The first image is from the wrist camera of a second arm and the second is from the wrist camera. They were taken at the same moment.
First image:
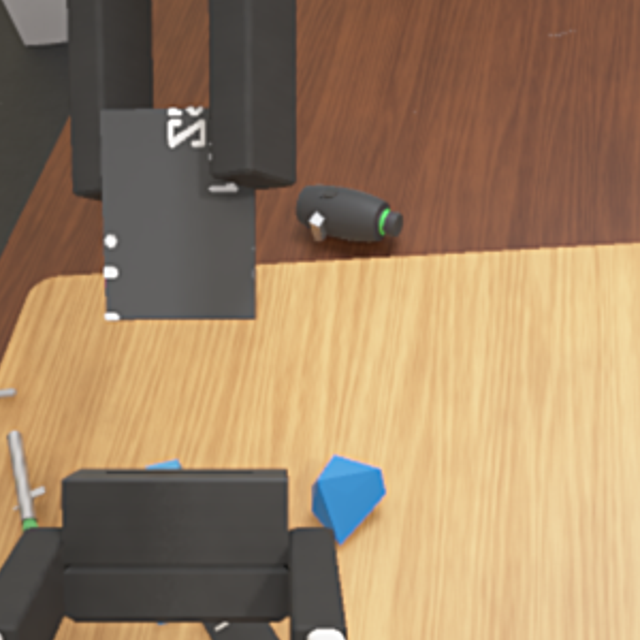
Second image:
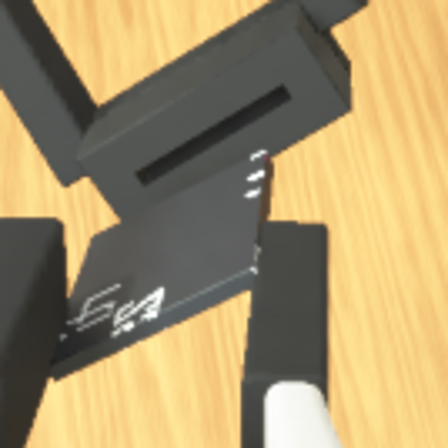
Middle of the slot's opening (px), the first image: [179, 472]
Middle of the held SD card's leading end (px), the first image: [181, 320]
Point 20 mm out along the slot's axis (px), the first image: [177, 350]
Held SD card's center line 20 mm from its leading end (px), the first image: [179, 190]
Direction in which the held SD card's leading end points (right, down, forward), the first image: [0.00, 0.99, 0.14]
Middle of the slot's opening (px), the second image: [212, 136]
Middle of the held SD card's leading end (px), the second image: [182, 199]
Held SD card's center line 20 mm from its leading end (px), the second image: [164, 273]
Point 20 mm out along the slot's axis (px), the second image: [200, 193]
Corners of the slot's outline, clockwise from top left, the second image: [133, 173], [283, 83], [292, 98], [144, 187]
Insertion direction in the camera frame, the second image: [0.01, -0.36, 0.93]
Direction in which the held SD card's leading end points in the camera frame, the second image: [0.01, -0.36, 0.93]
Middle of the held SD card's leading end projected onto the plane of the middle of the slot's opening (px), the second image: [199, 128]
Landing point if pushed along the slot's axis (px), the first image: [183, 474]

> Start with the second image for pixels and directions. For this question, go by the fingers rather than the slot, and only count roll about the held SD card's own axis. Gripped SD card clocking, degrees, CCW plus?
+29°

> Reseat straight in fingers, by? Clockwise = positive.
+29°

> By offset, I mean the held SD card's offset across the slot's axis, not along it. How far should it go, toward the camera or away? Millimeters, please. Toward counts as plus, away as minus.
-1 mm

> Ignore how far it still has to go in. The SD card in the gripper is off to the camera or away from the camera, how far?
To the camera, 1 mm.

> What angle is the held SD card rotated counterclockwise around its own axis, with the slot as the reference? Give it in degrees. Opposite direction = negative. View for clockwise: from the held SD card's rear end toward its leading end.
-4

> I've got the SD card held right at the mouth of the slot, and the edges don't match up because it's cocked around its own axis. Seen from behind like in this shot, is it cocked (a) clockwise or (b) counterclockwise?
a

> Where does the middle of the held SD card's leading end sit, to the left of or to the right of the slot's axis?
Left

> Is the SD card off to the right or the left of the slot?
It's off to the left.
